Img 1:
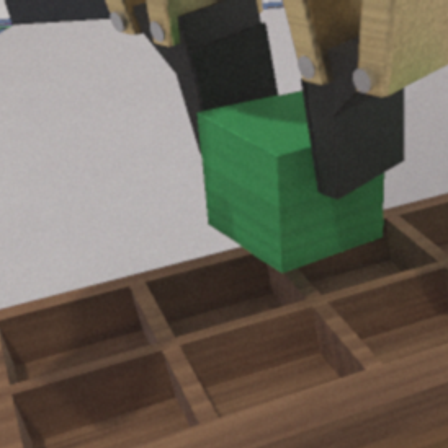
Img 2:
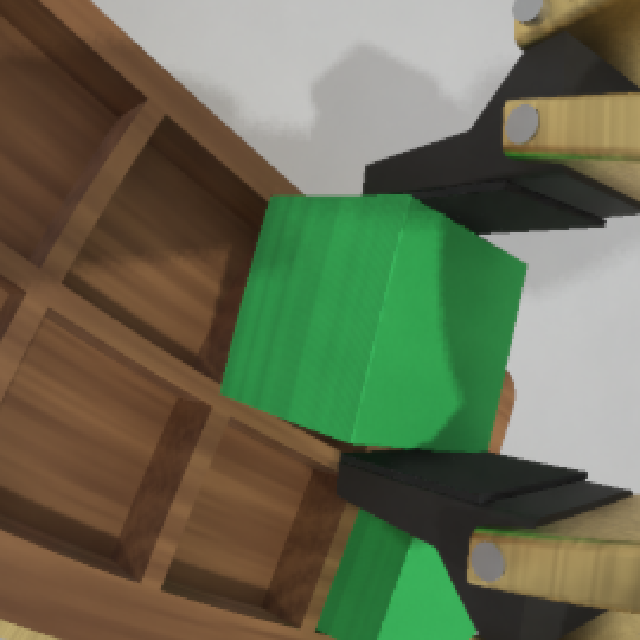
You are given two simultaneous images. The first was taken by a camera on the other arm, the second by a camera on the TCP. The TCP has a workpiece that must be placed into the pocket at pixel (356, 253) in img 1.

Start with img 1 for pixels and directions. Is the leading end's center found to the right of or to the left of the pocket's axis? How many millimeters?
Left, 15 mm
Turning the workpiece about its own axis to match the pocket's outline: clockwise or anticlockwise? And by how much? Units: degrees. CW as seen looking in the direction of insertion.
Clockwise, 17 degrees
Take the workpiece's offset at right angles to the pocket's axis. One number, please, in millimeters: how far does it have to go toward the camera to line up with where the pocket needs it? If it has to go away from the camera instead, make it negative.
-5 mm
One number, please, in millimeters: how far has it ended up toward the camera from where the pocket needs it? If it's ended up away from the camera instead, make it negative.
+5 mm
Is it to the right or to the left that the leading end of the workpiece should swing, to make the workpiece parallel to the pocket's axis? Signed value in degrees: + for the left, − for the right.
-7
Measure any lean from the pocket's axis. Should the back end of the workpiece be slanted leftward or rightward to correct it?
It should be slanted leftward.
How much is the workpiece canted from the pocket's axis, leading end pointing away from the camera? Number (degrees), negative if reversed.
3
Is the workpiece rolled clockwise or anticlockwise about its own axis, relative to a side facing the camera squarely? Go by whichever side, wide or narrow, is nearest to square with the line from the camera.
Anticlockwise
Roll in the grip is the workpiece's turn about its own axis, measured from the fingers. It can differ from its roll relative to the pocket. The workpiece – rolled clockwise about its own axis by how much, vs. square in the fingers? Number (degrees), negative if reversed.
8
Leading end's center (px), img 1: [295, 231]
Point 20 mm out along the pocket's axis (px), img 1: [347, 184]
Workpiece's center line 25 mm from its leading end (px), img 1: [292, 137]
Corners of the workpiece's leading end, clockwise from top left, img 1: [208, 225], [307, 195], [382, 237], [281, 273]
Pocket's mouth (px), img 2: [336, 355]
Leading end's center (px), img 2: [315, 316]
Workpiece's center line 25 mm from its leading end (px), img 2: [429, 337]
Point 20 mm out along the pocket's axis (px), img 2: [409, 359]
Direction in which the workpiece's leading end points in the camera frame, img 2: [-0.80, -0.06, 0.60]
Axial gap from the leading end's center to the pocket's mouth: 11 mm
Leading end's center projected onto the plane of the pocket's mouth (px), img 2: [279, 316]
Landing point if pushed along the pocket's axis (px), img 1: [301, 269]
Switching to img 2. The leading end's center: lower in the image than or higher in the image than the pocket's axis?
Higher
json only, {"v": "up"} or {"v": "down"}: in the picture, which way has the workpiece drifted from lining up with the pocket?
{"v": "up"}
